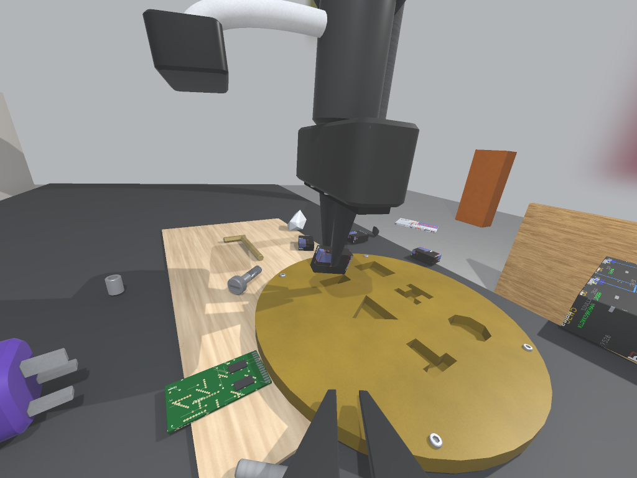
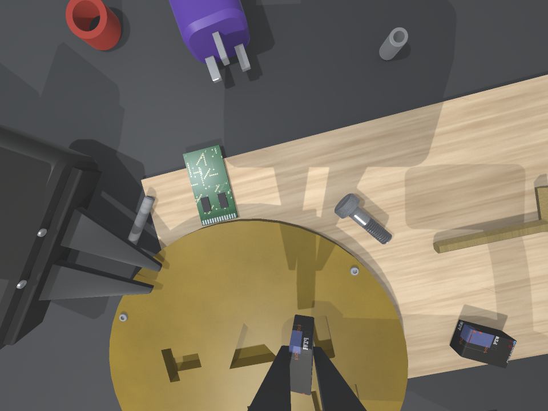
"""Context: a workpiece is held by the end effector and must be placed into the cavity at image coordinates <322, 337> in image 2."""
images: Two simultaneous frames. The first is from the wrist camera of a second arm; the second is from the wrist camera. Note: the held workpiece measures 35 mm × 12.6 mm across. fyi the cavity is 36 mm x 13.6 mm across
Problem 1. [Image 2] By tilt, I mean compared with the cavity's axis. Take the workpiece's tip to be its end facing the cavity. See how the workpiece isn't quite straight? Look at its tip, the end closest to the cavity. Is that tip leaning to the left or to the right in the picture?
Right
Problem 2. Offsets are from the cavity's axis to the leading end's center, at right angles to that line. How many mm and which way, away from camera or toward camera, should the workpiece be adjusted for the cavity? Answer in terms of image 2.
21.2 mm away from the camera.
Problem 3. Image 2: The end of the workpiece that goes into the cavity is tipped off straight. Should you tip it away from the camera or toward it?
away
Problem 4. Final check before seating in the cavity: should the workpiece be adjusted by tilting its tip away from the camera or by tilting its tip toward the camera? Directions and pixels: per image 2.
It should be adjusted by tilting its tip 9° away from the camera.
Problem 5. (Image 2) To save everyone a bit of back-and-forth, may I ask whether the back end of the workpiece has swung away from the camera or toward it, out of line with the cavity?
Away
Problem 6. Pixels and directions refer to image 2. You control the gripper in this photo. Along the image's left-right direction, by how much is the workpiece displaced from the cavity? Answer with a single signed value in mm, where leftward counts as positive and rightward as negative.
+12.6 mm
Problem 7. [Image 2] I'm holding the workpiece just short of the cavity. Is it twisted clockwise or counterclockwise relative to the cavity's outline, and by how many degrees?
Clockwise, 13 degrees.
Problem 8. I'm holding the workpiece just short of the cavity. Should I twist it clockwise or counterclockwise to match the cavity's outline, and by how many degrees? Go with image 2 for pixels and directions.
Counterclockwise, 13 degrees.
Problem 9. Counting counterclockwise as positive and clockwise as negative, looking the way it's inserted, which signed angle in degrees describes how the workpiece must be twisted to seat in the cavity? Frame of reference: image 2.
13°
